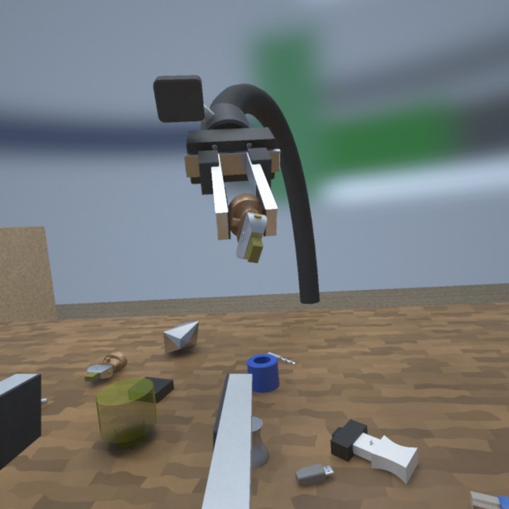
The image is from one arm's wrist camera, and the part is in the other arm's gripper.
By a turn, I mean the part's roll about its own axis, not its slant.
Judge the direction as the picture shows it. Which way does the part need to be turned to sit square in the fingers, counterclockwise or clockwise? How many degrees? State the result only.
Counterclockwise, 15.8°
